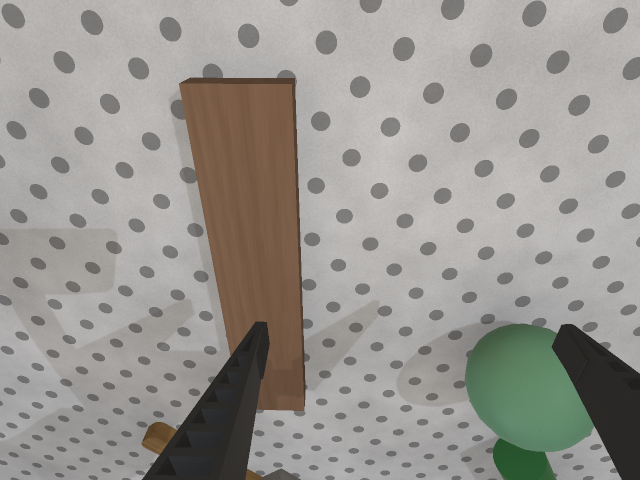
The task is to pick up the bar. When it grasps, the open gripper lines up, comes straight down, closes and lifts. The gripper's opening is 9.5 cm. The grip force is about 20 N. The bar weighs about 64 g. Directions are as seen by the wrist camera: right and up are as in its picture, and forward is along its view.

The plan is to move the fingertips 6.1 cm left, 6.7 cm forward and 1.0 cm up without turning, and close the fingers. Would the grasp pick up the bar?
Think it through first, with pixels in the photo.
Open fingertips: [167, 282] and [351, 283]
Their height above the table: 0.9 cm
Way in: clear.
The fingers overlap it by 0.4 cm from their tips.
Width at the pads: 4.1 cm
Once gripped, the pads press on it head-on.
Weight: about 64 g
Center of mass: [261, 284], 0.3 cm horizontally from the middle of where it's gripped
The pads can hold that.
Answer: Yes.

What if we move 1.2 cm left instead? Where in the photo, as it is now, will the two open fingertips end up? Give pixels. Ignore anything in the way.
[233, 332] and [519, 335]

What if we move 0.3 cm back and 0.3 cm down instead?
[267, 344] and [561, 347]
